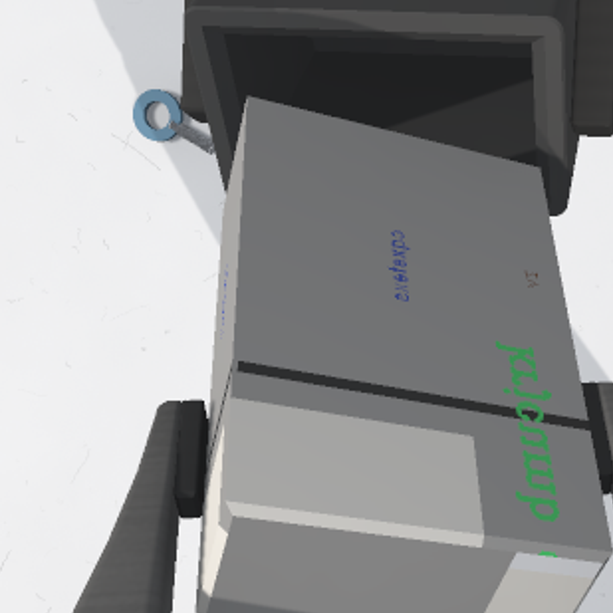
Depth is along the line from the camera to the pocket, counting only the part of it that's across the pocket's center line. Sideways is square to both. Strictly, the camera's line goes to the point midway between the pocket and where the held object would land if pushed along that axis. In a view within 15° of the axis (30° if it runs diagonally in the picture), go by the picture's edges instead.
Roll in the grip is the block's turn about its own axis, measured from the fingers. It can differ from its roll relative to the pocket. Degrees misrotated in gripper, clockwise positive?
+17°
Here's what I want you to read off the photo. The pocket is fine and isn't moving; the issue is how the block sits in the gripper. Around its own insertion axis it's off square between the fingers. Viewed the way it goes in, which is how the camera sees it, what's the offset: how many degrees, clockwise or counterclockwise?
17 degrees clockwise
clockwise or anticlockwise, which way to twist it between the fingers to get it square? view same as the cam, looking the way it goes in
anticlockwise
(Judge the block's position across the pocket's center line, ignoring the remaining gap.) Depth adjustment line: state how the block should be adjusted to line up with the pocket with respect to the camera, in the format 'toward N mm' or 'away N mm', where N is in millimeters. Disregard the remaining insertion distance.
toward 2.9 mm
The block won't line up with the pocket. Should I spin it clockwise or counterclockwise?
Spin it 22° counterclockwise.
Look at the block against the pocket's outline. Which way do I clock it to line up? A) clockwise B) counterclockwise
B
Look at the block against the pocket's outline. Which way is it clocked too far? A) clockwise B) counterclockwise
A
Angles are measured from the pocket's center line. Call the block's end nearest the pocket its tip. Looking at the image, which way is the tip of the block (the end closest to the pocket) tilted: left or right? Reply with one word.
left
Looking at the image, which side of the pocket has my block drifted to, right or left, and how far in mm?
Right, 3.0 mm
